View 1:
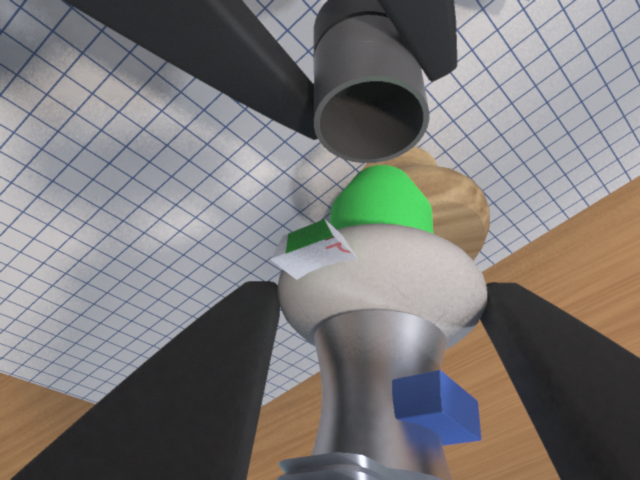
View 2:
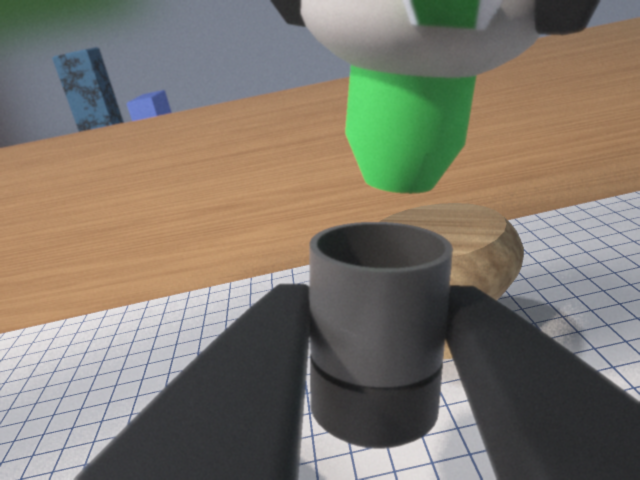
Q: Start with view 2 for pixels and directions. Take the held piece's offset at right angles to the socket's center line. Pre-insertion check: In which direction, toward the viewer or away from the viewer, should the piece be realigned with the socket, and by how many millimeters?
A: Toward the viewer, 11.0 mm
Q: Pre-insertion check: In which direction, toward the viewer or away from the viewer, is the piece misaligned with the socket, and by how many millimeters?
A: Away from the viewer, 11.0 mm
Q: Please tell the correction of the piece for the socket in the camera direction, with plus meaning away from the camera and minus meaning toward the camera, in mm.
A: -11.0 mm
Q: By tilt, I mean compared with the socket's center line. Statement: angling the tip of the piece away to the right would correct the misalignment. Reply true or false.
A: true
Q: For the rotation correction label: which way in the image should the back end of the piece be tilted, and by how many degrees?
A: Left, 4°
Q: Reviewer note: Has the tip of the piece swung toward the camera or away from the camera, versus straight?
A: The tip has swung 3° away from the camera.
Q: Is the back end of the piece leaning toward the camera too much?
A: Yes
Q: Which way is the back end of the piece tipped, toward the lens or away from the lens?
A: Toward the lens
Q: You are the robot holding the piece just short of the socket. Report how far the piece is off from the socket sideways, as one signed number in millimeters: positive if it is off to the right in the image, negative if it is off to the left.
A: +3.0 mm
